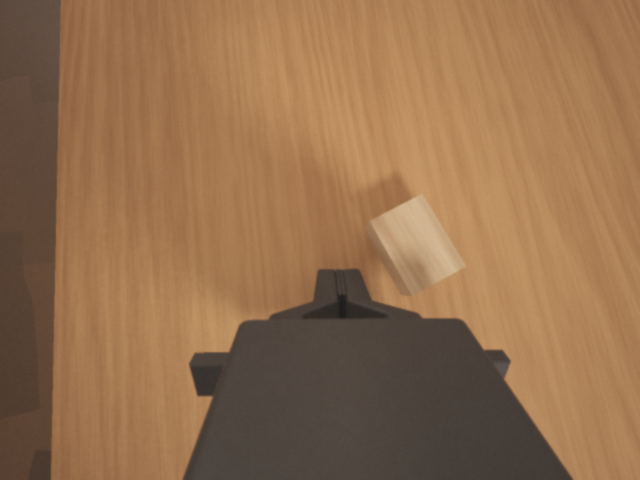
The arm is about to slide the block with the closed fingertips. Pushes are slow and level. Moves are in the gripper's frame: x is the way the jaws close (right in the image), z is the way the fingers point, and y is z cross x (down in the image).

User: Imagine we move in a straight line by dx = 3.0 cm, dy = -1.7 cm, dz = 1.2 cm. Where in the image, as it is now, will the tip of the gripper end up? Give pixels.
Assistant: (392, 245)

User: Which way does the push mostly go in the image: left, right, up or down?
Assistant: right

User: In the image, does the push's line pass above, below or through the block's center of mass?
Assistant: Above it

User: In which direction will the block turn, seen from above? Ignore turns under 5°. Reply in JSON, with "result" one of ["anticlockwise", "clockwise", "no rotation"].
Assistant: {"result": "clockwise"}
